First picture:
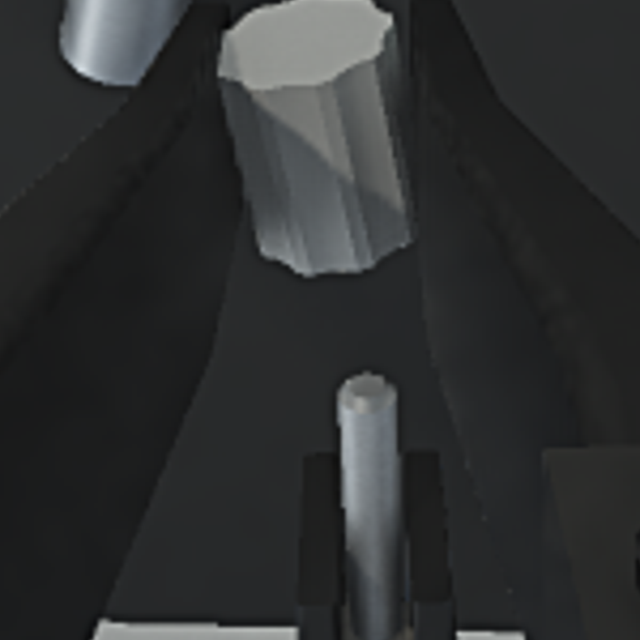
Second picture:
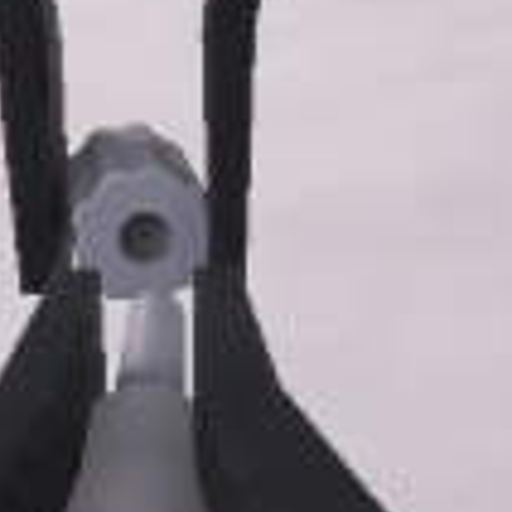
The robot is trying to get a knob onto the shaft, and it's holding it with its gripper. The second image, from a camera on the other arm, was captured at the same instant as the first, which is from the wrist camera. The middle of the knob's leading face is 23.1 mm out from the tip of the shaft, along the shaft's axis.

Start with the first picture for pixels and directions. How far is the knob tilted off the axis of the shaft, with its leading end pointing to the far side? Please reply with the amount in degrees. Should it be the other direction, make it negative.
4.5

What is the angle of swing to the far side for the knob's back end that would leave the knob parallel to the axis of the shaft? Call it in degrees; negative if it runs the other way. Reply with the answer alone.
4.5

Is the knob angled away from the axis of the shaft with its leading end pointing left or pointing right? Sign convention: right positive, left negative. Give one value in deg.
8.5

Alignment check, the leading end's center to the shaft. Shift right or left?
Right

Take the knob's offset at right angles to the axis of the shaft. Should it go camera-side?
No.

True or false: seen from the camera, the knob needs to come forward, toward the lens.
False
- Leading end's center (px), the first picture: (342, 219)
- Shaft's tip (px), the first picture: (367, 386)
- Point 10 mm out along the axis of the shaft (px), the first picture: (364, 310)
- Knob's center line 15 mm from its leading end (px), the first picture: (313, 95)
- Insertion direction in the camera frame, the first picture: [0.03, 0.92, 0.40]
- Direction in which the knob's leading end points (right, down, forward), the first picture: [0.18, 0.87, 0.46]
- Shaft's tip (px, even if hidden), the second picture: (156, 317)
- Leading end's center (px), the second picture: (145, 238)
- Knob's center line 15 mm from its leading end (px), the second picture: (131, 201)
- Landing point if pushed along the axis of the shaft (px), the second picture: (138, 293)
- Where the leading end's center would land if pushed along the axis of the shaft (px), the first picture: (351, 403)

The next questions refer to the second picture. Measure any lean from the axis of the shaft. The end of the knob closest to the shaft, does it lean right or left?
It leans right.
